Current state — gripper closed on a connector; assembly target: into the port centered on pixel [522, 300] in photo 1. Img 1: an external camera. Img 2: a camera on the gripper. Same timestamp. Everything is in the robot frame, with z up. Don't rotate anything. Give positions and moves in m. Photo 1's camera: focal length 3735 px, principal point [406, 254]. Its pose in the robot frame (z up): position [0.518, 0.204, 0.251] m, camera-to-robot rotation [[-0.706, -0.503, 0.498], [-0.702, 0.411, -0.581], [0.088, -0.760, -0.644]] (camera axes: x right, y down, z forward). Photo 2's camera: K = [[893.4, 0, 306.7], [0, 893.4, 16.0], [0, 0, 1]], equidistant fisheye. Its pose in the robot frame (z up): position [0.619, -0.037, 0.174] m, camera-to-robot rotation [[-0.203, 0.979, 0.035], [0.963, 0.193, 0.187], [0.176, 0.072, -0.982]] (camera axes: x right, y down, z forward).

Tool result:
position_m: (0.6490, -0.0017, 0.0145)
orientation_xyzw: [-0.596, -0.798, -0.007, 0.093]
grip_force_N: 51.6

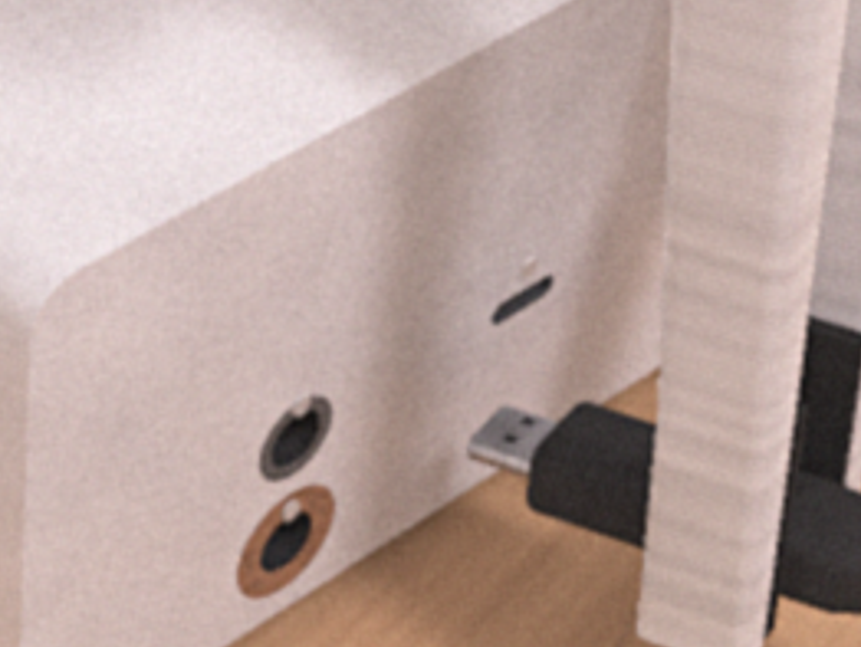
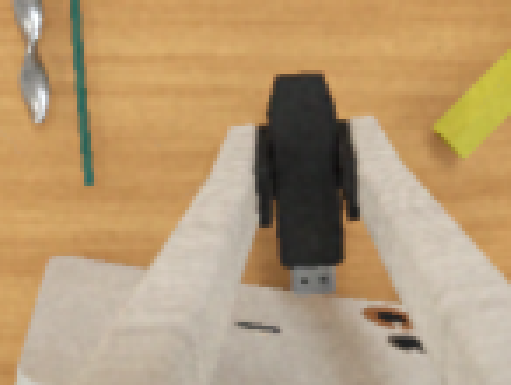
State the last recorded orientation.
[-0.596, -0.798, -0.007, 0.093]
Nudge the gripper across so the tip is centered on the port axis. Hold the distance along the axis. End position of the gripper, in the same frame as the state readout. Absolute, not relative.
(0.6490, -0.0122, 0.0205)
